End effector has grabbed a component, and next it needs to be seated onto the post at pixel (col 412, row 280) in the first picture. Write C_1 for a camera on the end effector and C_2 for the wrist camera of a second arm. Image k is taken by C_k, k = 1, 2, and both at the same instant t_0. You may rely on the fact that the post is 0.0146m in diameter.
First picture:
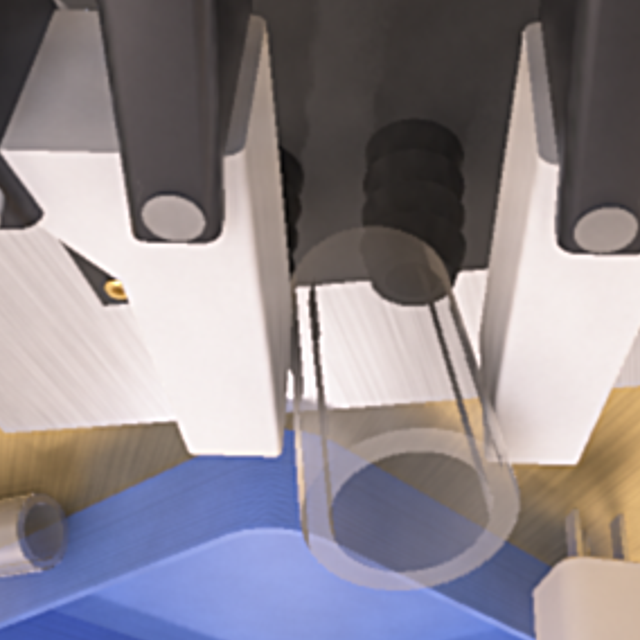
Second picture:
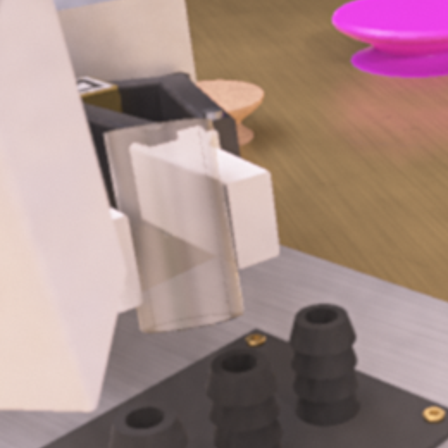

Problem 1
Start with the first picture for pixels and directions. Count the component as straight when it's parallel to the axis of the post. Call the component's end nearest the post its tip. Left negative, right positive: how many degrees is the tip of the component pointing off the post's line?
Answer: -8°

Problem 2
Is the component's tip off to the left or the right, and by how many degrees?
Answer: The left, 8°

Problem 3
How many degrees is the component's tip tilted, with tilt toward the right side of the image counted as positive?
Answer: -8°

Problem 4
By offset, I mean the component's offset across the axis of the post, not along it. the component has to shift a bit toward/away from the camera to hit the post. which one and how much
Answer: away, 6.6 mm

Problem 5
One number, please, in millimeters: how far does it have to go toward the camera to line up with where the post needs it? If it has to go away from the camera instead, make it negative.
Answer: -6.6 mm

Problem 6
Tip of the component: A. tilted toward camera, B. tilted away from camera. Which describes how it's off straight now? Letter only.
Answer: B

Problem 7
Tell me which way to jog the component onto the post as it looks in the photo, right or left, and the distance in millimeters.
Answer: Right, 5.5 millimeters
